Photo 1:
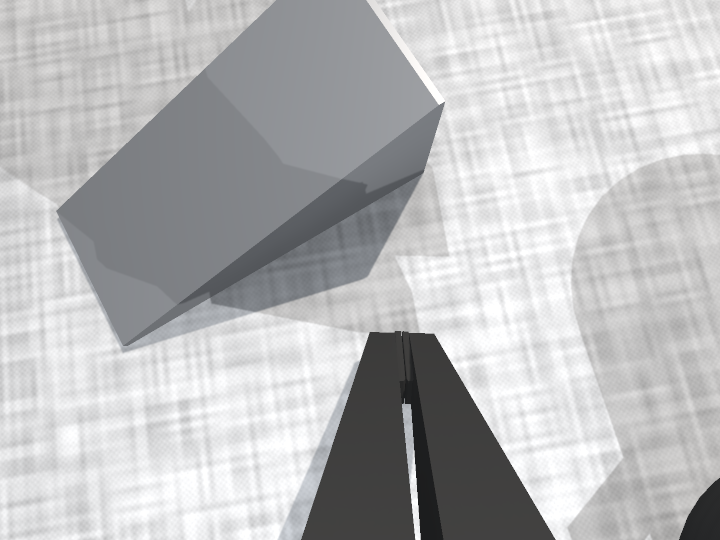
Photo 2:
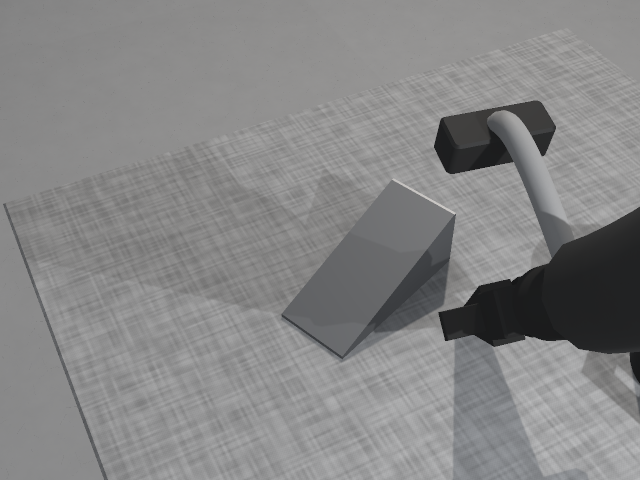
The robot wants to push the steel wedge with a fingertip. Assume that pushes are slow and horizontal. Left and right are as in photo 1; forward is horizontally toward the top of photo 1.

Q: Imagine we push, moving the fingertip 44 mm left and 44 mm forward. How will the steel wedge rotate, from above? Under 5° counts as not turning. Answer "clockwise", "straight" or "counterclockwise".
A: clockwise

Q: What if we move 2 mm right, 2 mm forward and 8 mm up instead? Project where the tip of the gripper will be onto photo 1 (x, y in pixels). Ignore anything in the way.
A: (410, 336)

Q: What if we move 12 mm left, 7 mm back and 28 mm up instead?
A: (363, 367)
